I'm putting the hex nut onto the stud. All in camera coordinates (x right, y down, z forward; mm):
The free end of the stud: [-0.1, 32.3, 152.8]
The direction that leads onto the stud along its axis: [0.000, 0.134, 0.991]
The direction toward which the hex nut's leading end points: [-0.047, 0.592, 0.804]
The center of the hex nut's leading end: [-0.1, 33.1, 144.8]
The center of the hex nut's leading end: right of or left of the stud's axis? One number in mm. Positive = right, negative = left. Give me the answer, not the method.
0.0

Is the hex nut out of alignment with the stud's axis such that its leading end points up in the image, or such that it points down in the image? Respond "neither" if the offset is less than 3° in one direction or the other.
Down

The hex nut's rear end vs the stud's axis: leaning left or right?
Right

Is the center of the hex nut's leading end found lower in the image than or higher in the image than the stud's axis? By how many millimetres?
Lower, 1.8 mm
